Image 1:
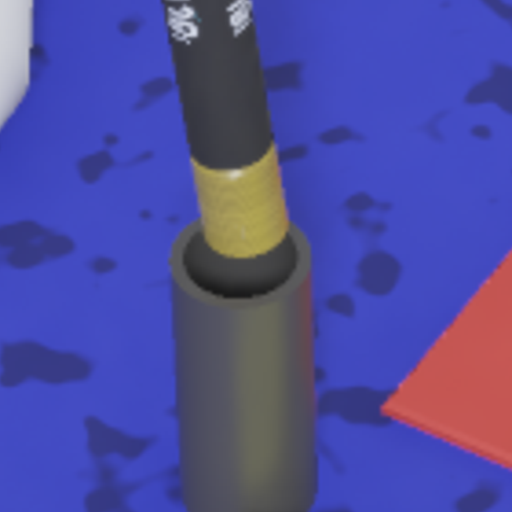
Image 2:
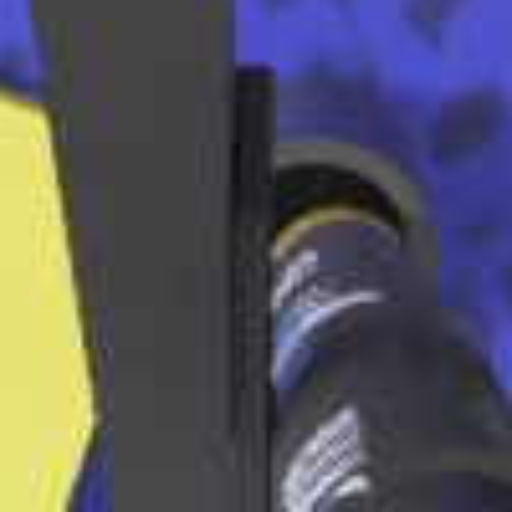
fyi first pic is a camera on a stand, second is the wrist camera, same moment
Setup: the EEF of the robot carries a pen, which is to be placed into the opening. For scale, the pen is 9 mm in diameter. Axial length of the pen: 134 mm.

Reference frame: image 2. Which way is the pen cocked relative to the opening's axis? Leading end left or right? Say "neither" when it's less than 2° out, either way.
neither

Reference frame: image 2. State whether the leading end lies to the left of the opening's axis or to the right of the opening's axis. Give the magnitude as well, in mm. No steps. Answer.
1.5 mm right

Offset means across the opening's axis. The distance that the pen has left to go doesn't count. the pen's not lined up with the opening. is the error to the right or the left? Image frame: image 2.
to the right

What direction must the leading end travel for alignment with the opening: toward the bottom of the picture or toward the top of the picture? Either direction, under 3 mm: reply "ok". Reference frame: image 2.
ok

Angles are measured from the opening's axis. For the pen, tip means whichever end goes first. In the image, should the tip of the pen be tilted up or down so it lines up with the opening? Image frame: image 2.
up

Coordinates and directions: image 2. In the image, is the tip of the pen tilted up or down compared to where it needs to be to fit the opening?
down
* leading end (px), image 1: (247, 233)
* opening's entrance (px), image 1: (240, 257)
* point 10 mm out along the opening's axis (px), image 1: (237, 188)
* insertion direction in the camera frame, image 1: [0.00, 0.77, 0.64]
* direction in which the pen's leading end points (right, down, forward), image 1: [0.10, 0.76, 0.64]
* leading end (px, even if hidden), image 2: (339, 280)
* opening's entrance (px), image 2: (315, 259)
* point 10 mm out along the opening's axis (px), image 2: (315, 288)
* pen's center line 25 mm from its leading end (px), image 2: (350, 315)
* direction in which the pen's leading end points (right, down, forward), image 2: [-0.03, -0.14, 0.99]
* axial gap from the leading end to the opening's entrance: 1.9 mm
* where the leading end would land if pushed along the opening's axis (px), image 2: (339, 275)
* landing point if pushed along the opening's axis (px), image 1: (247, 246)

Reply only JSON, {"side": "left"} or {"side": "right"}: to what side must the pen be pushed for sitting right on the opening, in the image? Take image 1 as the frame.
{"side": "left"}
